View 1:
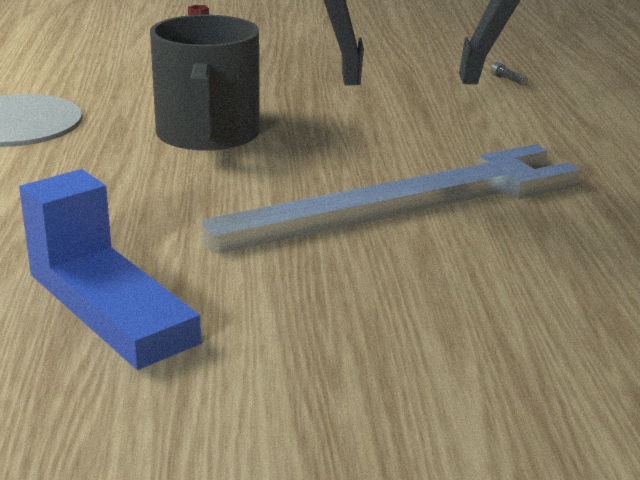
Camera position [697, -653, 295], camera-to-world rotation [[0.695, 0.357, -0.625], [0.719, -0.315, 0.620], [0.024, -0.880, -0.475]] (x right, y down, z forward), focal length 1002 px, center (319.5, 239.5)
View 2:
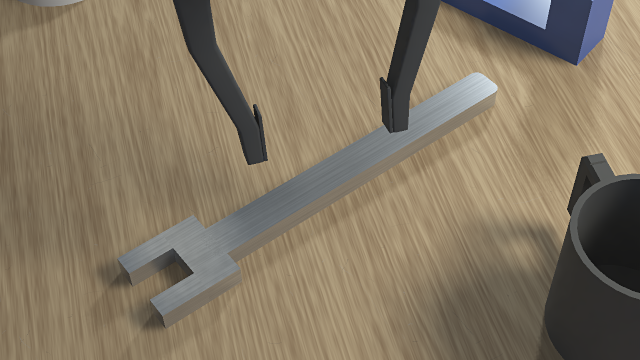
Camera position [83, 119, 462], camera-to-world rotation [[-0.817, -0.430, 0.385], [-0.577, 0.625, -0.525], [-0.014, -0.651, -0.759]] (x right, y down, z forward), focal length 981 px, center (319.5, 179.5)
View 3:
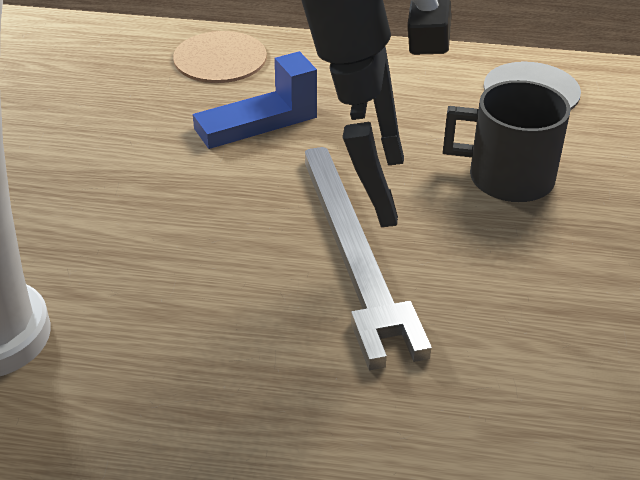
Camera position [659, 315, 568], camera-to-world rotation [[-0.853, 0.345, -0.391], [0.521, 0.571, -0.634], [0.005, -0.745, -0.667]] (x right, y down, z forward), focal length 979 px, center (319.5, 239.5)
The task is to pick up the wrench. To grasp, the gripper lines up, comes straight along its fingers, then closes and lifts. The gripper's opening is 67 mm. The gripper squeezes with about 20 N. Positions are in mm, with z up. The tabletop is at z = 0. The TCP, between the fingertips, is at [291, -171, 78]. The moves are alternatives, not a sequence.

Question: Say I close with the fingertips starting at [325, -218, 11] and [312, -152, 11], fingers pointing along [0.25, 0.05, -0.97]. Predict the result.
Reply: A finger hits the wrench on the way in.

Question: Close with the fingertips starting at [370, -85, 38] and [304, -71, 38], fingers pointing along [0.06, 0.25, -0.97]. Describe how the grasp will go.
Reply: The fingers miss it, and close on air.

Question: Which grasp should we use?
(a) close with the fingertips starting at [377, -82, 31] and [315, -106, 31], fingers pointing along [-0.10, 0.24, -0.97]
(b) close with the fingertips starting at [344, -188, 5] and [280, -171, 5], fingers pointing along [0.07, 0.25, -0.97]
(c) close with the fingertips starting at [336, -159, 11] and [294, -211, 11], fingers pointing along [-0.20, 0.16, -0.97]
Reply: (b)

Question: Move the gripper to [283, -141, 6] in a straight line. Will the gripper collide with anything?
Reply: Yes.

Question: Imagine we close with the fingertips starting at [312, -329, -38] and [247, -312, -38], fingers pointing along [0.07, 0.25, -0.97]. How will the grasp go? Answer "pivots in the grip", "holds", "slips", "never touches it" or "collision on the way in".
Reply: collision on the way in

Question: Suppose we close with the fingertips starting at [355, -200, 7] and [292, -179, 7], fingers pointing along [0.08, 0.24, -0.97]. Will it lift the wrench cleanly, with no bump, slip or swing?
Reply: Yes

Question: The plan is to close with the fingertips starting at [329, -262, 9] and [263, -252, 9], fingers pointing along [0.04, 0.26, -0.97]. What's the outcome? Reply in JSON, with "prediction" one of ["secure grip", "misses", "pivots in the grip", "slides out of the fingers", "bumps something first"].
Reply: {"prediction": "pivots in the grip"}
